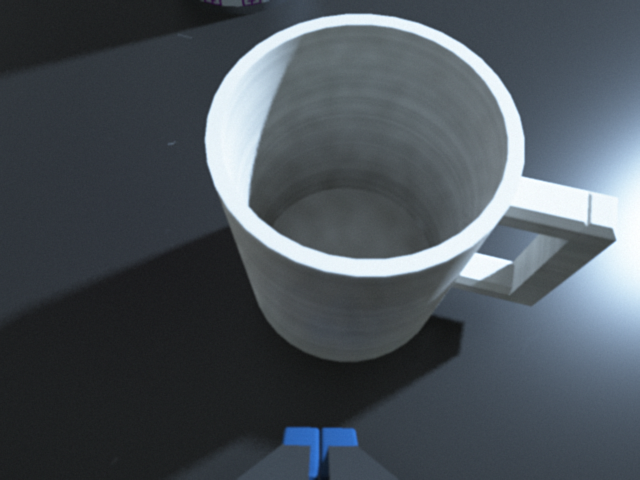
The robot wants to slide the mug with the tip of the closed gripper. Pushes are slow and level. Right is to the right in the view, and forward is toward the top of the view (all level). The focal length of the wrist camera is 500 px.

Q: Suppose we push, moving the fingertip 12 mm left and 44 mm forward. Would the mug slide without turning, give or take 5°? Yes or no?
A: No

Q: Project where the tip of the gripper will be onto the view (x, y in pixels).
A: [282, 290]

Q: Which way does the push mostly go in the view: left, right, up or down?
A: up

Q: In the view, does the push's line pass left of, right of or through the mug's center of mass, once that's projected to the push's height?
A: Left of it

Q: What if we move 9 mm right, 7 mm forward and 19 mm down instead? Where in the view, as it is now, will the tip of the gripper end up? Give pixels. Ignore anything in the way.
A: [347, 421]

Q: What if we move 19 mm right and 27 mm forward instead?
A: [382, 345]
